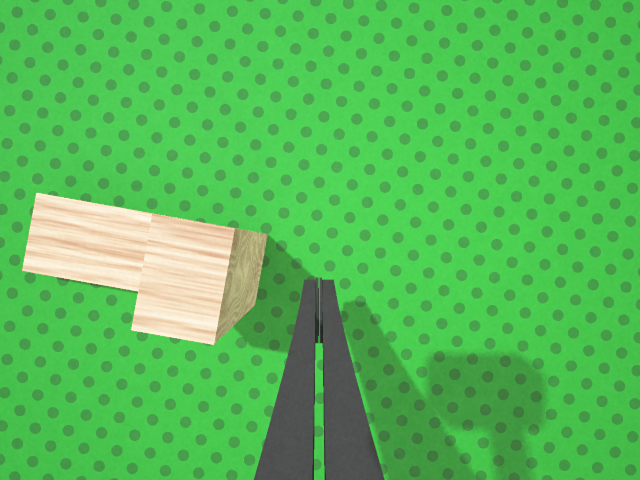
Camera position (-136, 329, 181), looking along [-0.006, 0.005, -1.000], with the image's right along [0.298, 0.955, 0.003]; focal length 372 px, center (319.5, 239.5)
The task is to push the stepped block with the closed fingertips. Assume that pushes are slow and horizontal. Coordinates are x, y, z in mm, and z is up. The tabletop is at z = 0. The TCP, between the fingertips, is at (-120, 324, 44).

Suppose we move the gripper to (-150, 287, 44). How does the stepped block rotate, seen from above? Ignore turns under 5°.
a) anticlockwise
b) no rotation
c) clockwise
a

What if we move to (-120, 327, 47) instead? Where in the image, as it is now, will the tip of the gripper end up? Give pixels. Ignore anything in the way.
(327, 286)

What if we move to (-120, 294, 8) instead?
(257, 297)

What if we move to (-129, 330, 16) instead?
(325, 257)
